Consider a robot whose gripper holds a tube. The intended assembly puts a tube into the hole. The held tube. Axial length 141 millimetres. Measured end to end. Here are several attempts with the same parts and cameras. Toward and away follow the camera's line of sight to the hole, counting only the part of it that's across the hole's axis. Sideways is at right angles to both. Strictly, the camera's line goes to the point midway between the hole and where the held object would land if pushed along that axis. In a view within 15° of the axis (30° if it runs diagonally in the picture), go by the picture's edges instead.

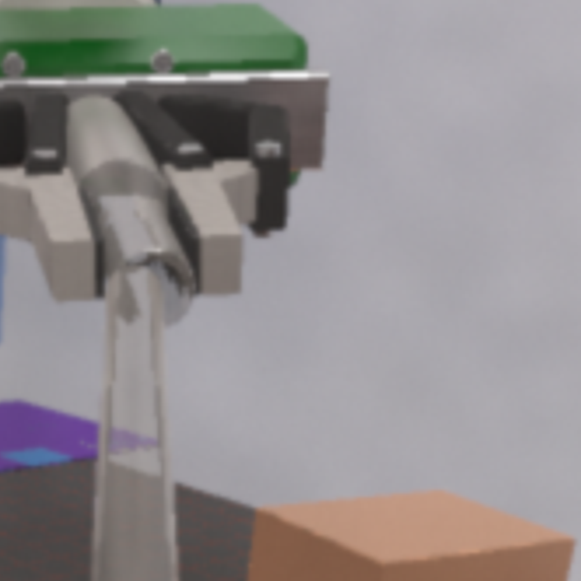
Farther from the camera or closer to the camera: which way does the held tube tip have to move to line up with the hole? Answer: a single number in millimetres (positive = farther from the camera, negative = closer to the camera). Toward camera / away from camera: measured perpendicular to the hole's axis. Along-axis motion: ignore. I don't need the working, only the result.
2.3
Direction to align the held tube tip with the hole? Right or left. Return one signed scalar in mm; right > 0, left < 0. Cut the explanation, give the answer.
3.1
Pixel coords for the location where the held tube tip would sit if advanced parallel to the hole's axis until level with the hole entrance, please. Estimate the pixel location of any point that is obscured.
(131, 285)

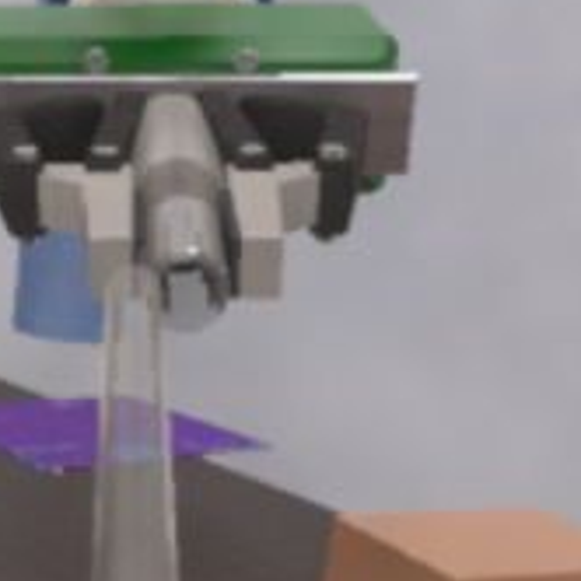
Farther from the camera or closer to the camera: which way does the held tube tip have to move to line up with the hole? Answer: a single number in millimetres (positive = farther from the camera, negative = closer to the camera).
1.1
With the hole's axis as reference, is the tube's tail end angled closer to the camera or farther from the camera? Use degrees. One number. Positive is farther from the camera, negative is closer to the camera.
0
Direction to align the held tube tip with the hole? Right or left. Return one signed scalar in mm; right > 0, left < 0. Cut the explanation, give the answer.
8.4
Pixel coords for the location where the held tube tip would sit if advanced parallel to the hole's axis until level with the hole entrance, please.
(133, 289)

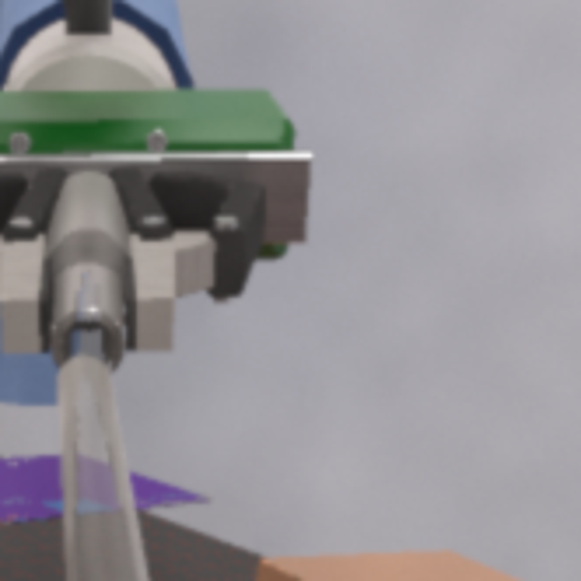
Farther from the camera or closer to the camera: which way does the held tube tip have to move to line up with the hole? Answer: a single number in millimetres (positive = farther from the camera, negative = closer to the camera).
1.4
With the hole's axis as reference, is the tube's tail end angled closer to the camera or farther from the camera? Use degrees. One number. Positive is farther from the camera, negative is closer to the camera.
-4
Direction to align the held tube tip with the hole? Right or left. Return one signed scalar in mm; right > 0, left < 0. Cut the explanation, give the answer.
0.4
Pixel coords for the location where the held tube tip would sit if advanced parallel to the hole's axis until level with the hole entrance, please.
(85, 338)

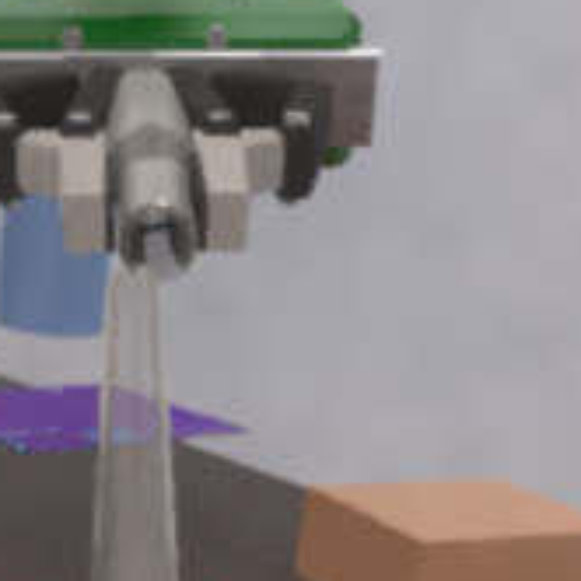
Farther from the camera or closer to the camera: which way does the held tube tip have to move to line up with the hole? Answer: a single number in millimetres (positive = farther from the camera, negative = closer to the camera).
-2.1
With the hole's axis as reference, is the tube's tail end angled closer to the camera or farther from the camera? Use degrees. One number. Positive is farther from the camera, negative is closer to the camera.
0
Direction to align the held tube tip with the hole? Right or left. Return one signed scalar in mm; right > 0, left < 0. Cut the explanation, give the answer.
4.3
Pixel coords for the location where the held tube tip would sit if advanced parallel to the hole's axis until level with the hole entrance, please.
(132, 257)

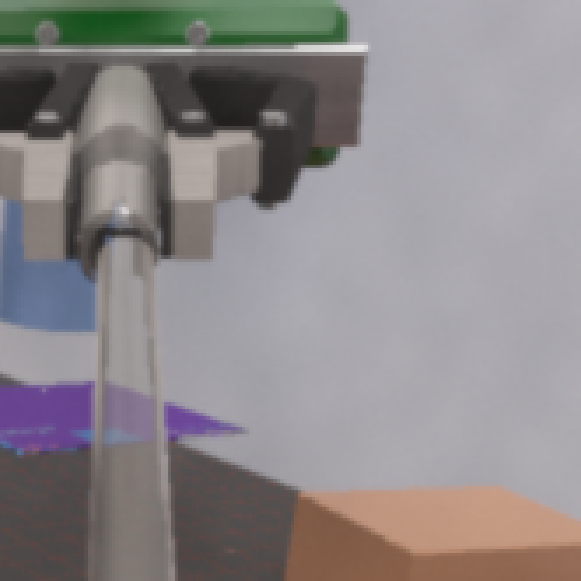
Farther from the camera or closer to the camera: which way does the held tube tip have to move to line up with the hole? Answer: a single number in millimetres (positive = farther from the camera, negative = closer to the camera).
0.4
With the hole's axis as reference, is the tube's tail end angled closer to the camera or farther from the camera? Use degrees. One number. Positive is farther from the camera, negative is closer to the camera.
2
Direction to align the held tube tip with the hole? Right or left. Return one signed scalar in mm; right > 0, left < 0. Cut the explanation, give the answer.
-1.3
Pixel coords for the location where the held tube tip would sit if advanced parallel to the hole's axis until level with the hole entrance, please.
(126, 249)

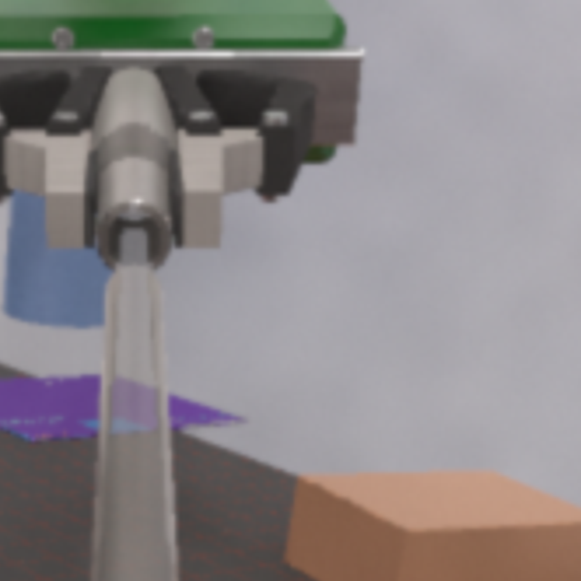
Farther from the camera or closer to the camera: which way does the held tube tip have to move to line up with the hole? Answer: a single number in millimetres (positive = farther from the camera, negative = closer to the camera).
0.0
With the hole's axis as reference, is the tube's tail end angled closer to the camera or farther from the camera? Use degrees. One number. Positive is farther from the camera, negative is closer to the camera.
0
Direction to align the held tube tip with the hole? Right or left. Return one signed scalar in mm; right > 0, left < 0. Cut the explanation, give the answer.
0.0
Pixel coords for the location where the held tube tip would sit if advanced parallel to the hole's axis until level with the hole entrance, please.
(133, 240)
